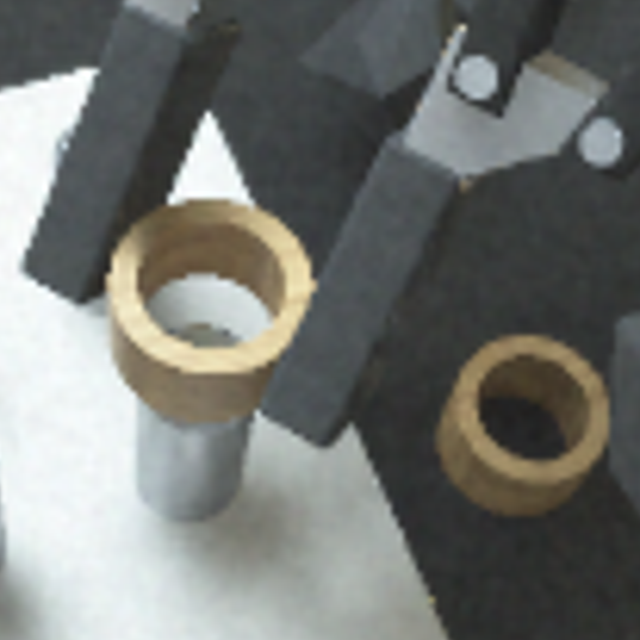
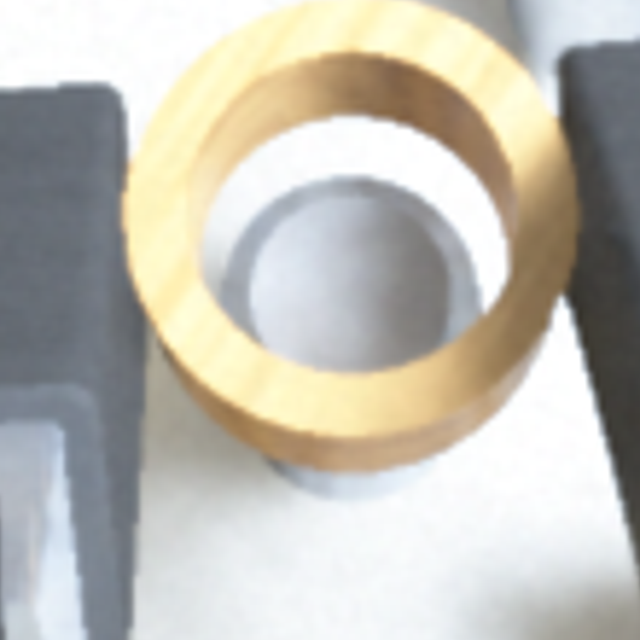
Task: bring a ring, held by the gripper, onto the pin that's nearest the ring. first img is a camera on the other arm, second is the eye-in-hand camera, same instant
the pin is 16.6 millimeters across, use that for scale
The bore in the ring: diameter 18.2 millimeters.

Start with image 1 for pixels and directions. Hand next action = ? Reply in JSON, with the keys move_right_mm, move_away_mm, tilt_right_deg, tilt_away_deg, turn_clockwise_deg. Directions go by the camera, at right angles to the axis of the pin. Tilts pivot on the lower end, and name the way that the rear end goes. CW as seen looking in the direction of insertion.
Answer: {"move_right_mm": -0.1, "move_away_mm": -0.2, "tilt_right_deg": 0, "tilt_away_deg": 0, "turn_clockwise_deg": 0}
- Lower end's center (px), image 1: [204, 337]
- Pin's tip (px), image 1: [200, 370]
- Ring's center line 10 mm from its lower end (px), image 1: [209, 298]
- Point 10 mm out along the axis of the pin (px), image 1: [204, 334]
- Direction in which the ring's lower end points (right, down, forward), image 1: [0.01, 0.49, 0.87]
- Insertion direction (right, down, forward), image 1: [0.01, 0.49, 0.87]
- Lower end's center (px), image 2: [351, 266]
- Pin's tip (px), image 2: [351, 294]
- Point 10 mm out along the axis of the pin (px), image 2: [350, 257]
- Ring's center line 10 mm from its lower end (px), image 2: [351, 226]
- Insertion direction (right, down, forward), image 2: [0.05, 0.32, 0.95]
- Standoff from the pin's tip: 9 mm
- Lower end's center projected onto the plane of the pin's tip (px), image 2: [352, 297]
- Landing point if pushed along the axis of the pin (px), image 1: [200, 368]
